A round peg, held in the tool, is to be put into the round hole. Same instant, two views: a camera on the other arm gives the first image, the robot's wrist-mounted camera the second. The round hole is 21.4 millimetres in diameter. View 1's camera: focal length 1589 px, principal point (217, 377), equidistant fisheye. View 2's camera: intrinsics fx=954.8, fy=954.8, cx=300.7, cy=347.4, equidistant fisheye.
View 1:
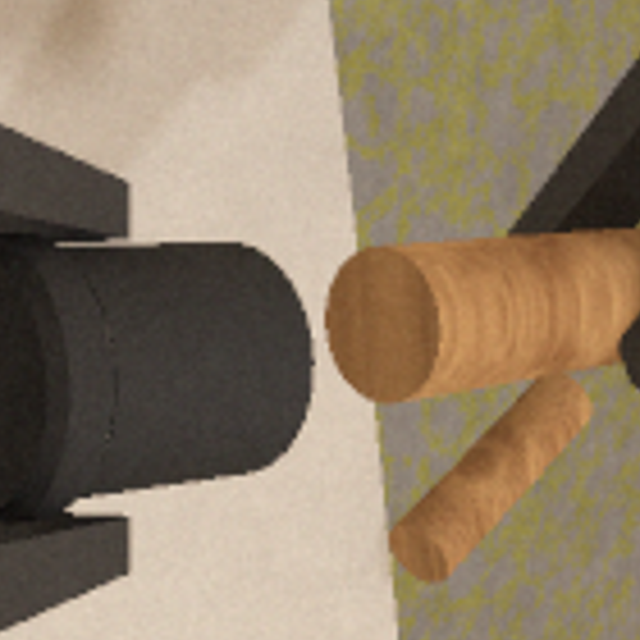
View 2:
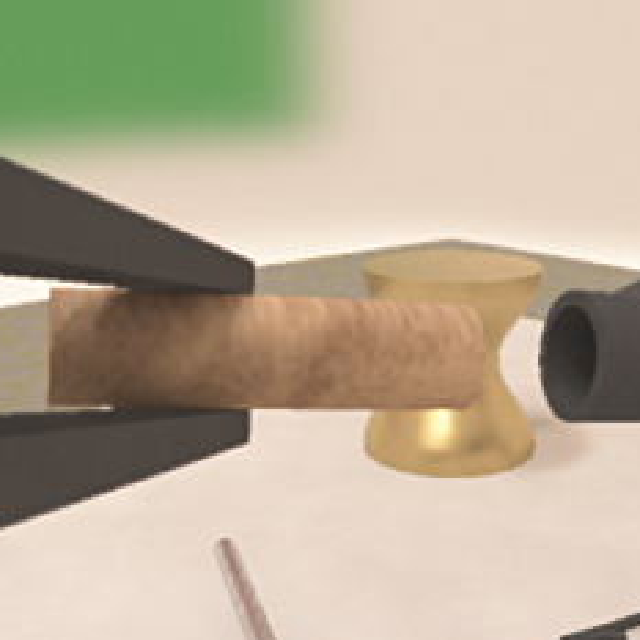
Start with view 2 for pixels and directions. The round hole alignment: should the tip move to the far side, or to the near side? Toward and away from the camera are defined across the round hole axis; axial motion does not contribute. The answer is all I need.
Far side
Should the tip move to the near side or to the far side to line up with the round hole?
Far side
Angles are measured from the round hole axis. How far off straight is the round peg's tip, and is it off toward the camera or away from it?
2.4°, away from the camera
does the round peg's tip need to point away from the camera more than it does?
no
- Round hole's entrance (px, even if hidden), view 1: (231, 358)
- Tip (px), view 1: (380, 325)
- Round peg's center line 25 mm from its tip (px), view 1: (501, 310)
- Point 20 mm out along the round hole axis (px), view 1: (347, 348)
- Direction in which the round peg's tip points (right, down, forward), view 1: [-0.76, 0.11, -0.65]
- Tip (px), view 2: (461, 357)
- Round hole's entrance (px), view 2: (570, 356)
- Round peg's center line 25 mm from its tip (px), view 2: (340, 354)
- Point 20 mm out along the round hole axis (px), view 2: (484, 353)
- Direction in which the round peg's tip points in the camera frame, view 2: [0.96, 0.03, 0.29]
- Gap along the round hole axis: 26.1 mm
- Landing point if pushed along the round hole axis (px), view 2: (576, 361)
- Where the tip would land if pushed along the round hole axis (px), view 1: (232, 335)
